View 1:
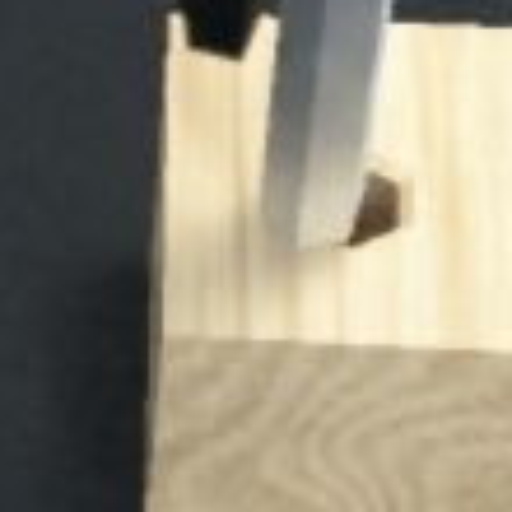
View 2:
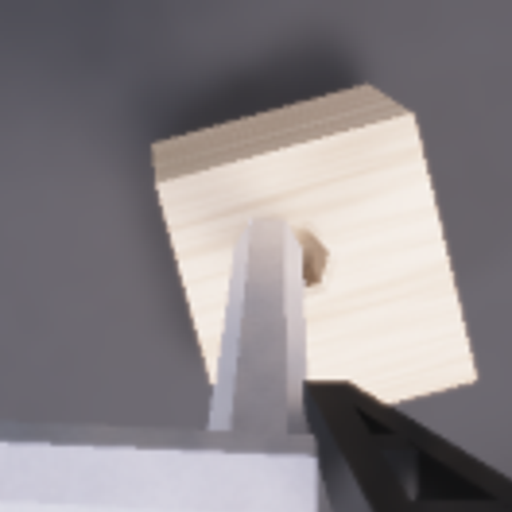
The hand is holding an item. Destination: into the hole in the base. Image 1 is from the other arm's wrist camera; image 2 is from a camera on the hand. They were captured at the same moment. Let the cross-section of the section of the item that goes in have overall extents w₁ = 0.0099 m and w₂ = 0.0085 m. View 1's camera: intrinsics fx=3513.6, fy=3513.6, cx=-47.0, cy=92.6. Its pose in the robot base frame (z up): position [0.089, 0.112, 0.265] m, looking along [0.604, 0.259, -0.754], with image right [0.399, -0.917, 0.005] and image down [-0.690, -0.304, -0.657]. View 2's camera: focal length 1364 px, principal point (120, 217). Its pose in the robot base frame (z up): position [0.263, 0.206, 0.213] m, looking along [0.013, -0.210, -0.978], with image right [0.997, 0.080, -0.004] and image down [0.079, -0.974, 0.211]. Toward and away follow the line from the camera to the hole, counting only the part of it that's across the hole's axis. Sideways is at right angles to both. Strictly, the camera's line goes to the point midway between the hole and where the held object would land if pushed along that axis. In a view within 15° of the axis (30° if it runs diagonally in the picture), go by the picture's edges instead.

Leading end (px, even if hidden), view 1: (310, 208)
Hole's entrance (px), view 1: (351, 194)
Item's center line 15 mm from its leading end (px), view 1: (321, 115)
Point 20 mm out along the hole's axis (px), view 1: (372, 49)
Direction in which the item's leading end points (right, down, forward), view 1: [0.02, 0.57, 0.82]
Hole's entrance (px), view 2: (297, 262)
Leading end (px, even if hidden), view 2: (268, 246)
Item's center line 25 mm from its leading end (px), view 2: (265, 294)
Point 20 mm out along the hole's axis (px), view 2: (315, 298)
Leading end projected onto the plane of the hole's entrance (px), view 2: (266, 243)
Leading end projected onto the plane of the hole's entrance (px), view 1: (308, 224)
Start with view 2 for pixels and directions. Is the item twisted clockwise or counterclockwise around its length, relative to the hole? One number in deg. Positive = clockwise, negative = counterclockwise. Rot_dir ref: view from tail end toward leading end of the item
+16
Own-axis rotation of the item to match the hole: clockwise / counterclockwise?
Counterclockwise
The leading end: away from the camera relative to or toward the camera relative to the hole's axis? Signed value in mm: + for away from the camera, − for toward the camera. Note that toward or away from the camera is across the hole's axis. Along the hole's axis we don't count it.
-4.6
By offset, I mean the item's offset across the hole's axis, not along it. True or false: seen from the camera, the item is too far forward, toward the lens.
True
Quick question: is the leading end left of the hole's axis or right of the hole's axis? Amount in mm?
Left, 2.9 mm
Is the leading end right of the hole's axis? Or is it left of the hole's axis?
Left
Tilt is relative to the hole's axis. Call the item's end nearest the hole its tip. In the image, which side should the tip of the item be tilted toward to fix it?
Left
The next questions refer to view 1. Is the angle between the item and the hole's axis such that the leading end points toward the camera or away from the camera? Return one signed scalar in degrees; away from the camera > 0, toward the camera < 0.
+7
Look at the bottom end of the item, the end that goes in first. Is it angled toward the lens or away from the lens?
away
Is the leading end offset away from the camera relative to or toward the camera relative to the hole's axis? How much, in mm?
Toward, 4.1 mm
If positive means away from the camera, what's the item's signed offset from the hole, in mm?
-4.1 mm
